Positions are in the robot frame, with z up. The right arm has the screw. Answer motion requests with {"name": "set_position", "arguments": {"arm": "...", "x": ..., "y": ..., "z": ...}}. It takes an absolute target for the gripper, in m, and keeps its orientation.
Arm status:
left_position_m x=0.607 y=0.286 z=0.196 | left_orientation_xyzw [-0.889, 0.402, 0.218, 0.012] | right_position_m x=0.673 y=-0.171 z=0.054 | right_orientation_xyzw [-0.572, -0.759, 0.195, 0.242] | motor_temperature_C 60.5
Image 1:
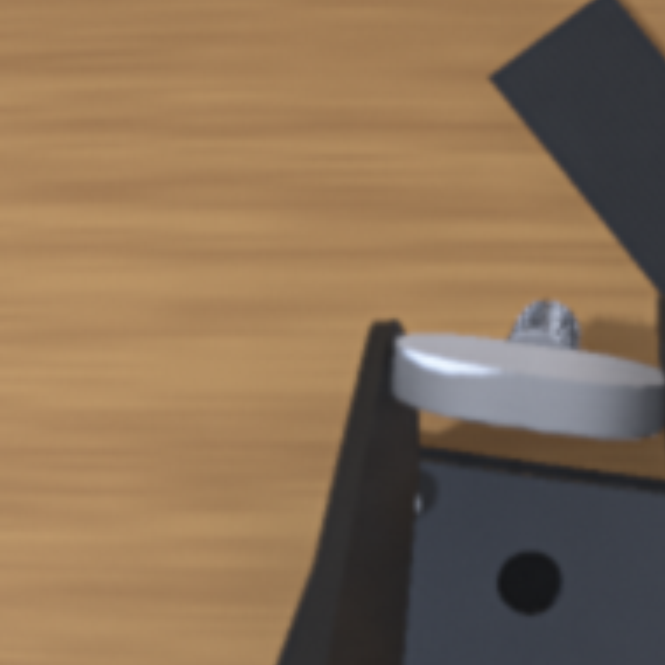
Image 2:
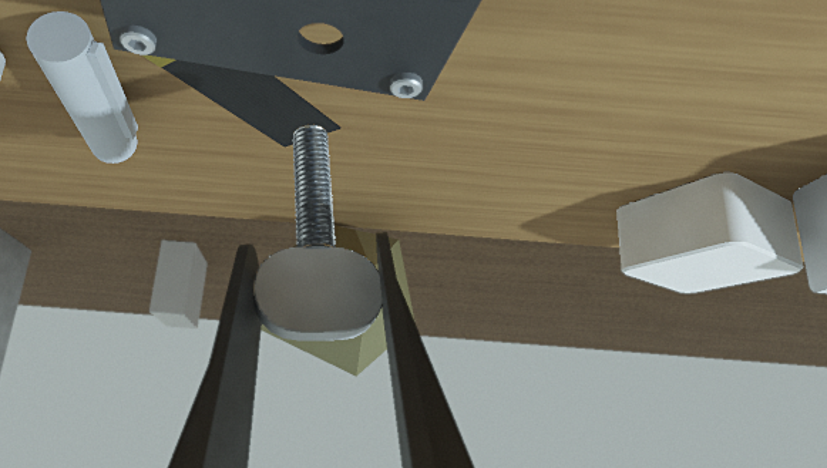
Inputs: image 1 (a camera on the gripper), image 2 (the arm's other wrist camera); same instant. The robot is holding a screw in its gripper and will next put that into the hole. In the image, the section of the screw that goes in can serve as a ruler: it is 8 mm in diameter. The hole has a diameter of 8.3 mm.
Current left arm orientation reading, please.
[-0.889, 0.402, 0.218, 0.012]
